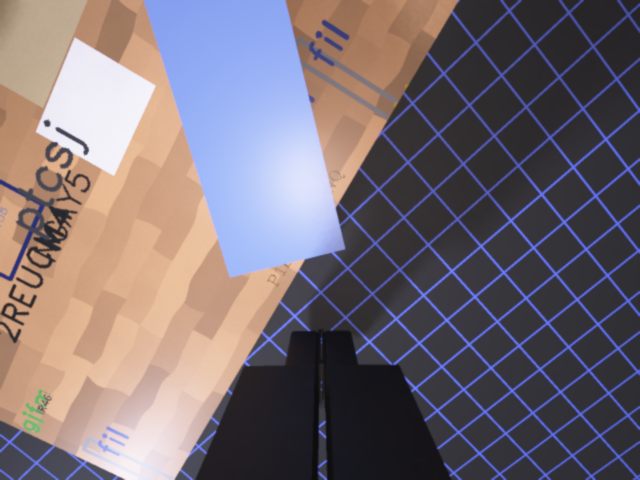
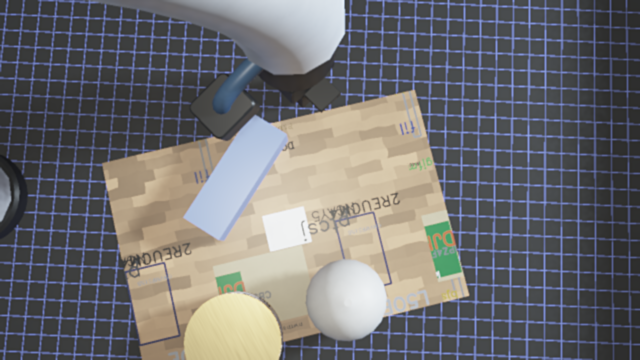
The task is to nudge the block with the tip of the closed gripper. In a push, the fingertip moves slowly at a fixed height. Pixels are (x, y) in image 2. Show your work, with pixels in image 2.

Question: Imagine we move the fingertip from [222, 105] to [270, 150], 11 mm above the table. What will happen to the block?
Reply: Center of mass: [237, 177]
Looking along the push, its line passes 40 mm left of the center of mass.
Pushing on the left turns it clockwise.
Answer: It slides, and turns clockwise by about 35° (seen from above).
